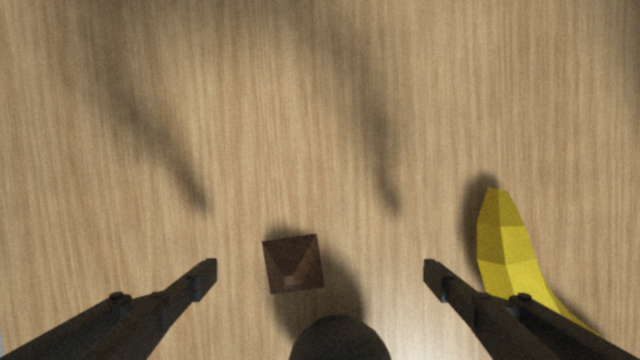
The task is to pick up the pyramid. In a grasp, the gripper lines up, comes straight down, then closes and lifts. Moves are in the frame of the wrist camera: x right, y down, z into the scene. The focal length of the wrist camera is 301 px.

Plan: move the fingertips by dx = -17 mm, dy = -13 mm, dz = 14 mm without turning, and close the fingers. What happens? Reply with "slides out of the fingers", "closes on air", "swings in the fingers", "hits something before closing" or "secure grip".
closes on air

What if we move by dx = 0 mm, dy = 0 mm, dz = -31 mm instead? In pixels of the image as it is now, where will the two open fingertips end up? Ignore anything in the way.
(192, 291) and (448, 292)

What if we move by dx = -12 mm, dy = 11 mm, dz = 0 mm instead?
(194, 290) and (399, 290)

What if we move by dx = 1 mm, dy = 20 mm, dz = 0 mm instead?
(219, 307) and (425, 308)

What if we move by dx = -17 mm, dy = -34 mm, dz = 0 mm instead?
(185, 204) and (390, 204)

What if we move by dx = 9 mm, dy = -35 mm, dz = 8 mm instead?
(239, 201) and (435, 202)
